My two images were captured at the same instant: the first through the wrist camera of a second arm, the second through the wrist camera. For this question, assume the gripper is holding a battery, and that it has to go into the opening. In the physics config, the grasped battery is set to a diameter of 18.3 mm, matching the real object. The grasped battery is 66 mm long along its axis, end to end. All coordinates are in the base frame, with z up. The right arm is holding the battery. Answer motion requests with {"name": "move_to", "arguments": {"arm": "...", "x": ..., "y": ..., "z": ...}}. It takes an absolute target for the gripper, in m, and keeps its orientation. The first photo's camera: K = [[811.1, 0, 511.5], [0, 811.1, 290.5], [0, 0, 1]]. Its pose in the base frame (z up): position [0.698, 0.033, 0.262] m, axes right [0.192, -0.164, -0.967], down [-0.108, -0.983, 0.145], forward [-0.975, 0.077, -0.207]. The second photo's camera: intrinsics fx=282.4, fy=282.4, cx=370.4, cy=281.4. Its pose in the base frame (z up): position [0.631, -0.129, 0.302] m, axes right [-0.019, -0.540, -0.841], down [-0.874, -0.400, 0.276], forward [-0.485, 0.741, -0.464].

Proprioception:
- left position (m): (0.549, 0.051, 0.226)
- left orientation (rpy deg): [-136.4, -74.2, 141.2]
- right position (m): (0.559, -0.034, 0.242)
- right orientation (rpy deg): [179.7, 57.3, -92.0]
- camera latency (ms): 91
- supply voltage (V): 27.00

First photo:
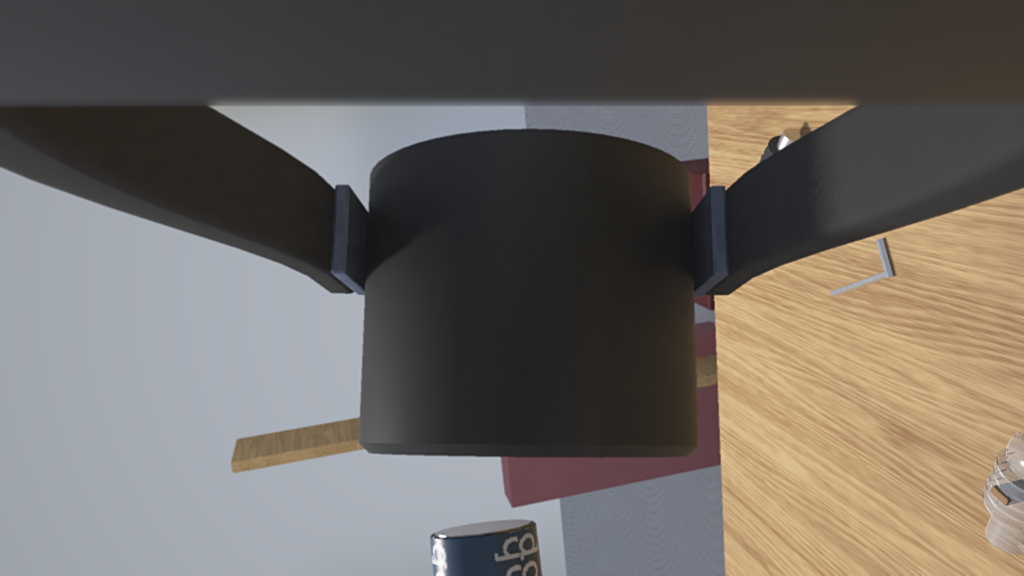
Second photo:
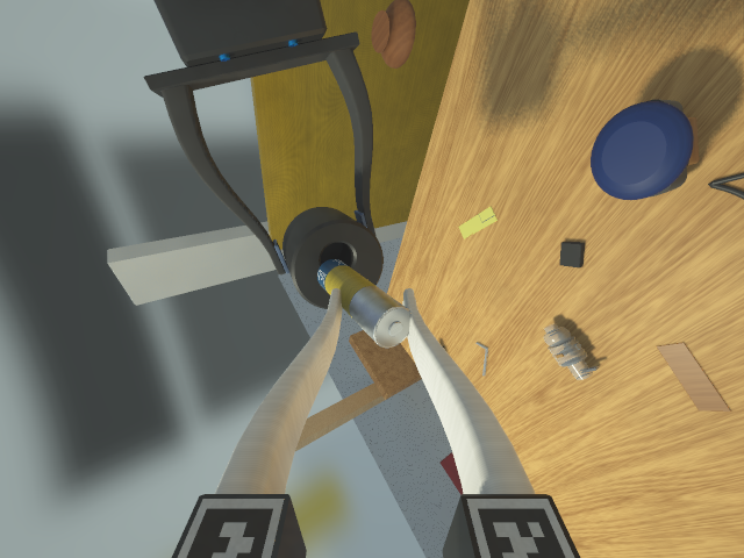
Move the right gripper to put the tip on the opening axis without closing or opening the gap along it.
{"name": "move_to", "arguments": {"arm": "right", "x": 0.562, "y": -0.035, "z": 0.235}}
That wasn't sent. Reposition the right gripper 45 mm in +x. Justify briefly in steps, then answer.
Now at (0.559, -0.034, 0.242)
Move by (0.045, 0.000, 0.000)
x: 0.559 + 0.045 = 0.604
y: -0.034 + 0.000 = -0.034
z: 0.242 + 0.000 = 0.242
Answer: {"name": "move_to", "arguments": {"arm": "right", "x": 0.604, "y": -0.034, "z": 0.242}}
